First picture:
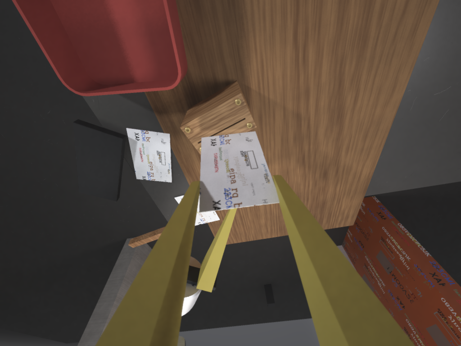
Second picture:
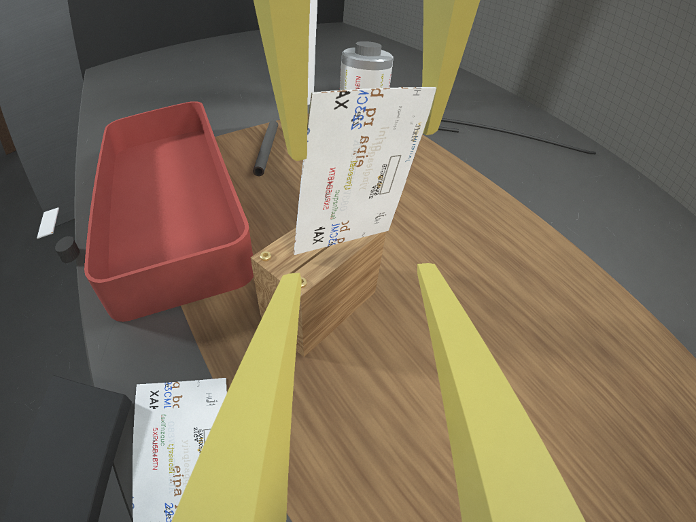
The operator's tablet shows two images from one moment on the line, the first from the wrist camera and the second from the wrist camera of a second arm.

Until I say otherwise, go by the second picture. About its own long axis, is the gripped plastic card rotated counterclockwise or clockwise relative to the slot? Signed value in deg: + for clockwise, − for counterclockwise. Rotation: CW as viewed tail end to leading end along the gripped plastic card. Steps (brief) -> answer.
Across its leading end, its midline runs from (296,253) to (385,230)
Matched to the slot, that would run from (308,268) to (373,218)
So it's rolled about 23° clockwise
So: +23
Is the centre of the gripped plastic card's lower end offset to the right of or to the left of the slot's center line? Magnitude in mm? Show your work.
Leading end at (343,241), slot at (327,246)
Gap along the axis ≈ 3.2 mm
Pushed straight in, it lands at (343,246)
Its miss has a component of 15.4 px right
Scale that way ≈ 1.94 px/mm
Offset = 15.4 / 1.94 = 7.9 mm
So: Right, 7.9 mm
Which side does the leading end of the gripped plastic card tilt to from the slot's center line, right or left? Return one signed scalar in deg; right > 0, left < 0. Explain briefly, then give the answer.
Leading end at (343,241)
50 mm back along its center line: (362,164)
If it were straight, that would be at (350,156)
The difference has a component of 11.9 px right
At about 2.36 px/mm, that's 11.9 / 2.36 = 5.0 mm
Its tail end leans asin(5.0 / 50) = 6° that way, so its leading end points left
So: -6
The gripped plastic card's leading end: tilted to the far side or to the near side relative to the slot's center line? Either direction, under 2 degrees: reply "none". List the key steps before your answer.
Leading end at (343,241)
50 mm back along its center line: (362,164)
If it were straight, that would be at (350,156)
The difference has a component of 5.6 px to the near side
At about 1.18 px/mm, that's 5.6 / 1.18 = 4.7 mm
Its tail end leans asin(4.7 / 50) = 5° that way, so its leading end points to the far side
So: Far side
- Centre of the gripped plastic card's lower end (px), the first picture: (228,134)
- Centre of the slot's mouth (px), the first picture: (220,131)
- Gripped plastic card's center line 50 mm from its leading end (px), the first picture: (234,169)
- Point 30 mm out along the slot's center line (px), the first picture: (220,146)
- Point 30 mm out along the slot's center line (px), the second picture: (329,199)
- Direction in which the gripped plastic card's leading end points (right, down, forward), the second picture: [-0.16, 0.62, 0.77]
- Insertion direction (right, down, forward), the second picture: [-0.07, 0.70, 0.71]
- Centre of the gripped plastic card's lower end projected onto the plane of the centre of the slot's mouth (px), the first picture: (228,133)
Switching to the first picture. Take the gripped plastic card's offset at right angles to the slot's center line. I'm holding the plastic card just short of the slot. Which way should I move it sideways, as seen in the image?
Left.
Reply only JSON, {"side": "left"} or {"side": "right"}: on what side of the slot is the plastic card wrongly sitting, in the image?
{"side": "right"}
